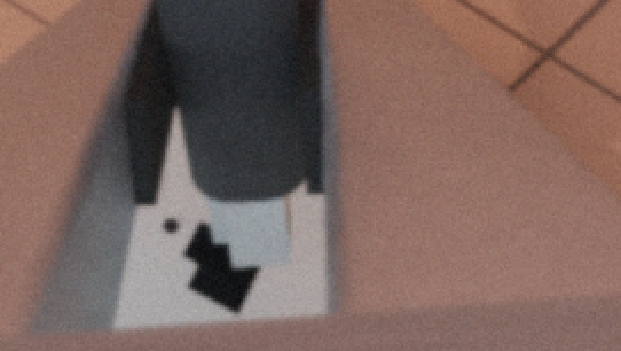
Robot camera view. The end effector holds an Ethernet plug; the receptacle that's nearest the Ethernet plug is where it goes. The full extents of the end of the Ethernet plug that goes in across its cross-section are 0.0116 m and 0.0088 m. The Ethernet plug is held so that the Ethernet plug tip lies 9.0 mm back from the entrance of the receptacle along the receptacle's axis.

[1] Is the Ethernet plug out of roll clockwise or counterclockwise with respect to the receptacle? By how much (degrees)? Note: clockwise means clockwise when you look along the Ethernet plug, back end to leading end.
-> Counterclockwise, 23°

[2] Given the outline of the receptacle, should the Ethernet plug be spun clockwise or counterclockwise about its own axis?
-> Clockwise

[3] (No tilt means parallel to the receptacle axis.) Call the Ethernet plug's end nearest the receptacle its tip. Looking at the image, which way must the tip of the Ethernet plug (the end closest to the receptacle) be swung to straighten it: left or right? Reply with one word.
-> left

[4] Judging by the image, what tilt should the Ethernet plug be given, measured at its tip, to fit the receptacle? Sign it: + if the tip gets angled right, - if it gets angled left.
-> -23°

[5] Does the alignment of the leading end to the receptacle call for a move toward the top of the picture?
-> No

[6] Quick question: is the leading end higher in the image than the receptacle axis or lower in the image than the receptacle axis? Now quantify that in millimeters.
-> Higher, 1 mm

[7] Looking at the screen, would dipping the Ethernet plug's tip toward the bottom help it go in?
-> No

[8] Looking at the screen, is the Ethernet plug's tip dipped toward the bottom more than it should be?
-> Yes

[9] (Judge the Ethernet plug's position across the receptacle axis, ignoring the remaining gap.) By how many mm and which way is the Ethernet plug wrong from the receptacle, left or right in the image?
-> 1 mm right

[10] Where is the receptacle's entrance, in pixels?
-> [232, 260]

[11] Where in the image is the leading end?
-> [262, 223]

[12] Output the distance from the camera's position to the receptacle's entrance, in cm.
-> 17.0 cm

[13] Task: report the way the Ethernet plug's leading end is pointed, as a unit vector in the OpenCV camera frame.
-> [0.02, 0.70, 0.71]

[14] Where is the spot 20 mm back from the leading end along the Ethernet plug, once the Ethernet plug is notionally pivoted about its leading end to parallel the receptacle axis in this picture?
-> [321, 140]
